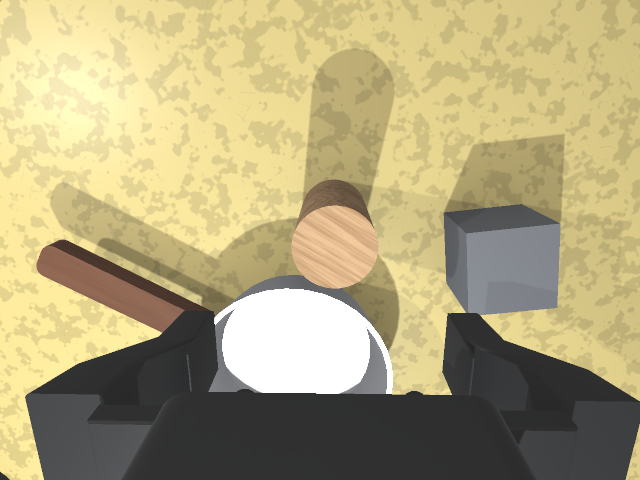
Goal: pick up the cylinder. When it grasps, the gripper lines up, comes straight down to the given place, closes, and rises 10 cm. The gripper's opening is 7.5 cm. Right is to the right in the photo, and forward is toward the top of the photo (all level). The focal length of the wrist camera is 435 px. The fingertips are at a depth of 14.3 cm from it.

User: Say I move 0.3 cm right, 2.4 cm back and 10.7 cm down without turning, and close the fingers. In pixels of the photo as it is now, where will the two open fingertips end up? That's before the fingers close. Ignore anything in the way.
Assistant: (270, 283) and (400, 284)

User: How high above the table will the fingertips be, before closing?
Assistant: 5.8 cm

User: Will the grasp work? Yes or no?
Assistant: No

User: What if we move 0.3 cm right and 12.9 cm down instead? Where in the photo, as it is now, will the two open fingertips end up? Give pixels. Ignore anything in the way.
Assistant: (273, 233) and (396, 234)

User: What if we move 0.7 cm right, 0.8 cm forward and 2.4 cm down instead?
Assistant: (250, 290) and (449, 291)

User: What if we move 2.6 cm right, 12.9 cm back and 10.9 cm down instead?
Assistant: (311, 432) and (427, 434)

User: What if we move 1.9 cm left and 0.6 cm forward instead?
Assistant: (157, 322) and (387, 325)

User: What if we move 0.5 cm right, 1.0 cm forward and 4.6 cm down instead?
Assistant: (253, 265) and (431, 266)

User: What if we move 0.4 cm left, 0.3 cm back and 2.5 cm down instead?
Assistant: (223, 315) and (418, 317)

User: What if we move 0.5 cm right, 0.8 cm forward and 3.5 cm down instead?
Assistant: (247, 277) and (436, 279)

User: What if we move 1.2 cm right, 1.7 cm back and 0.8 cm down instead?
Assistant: (258, 370) and (468, 373)
